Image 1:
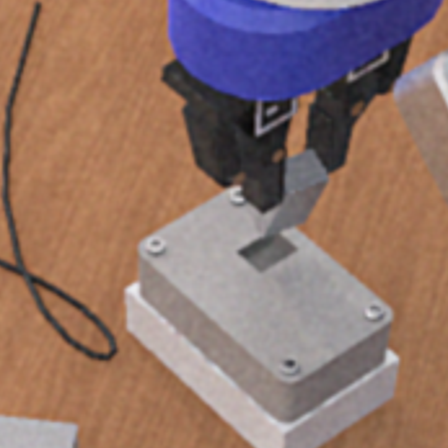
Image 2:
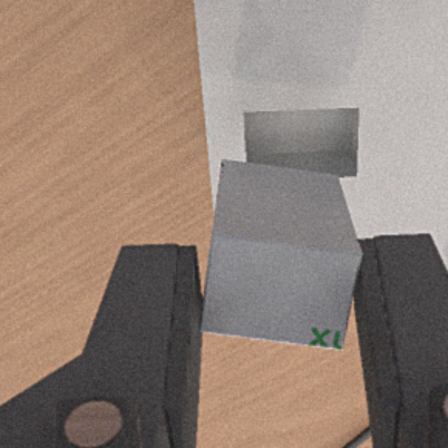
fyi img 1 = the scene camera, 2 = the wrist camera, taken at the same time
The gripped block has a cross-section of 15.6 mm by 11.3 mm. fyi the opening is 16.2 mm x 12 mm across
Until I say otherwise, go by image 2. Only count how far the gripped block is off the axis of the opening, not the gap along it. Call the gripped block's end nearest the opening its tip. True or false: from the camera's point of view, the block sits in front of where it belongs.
False
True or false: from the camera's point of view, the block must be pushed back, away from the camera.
False
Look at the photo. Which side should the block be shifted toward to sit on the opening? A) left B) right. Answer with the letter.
B
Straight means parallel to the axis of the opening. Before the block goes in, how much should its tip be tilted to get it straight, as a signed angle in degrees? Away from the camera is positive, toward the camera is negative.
-19.5°
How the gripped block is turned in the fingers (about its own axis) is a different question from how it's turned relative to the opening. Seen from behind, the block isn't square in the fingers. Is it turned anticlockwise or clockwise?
clockwise
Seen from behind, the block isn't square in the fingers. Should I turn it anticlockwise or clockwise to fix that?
anticlockwise
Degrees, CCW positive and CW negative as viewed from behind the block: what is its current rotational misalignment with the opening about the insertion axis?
-11.0°
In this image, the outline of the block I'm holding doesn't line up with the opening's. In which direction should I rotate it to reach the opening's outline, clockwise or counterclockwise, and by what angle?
Counterclockwise, 11.0°.
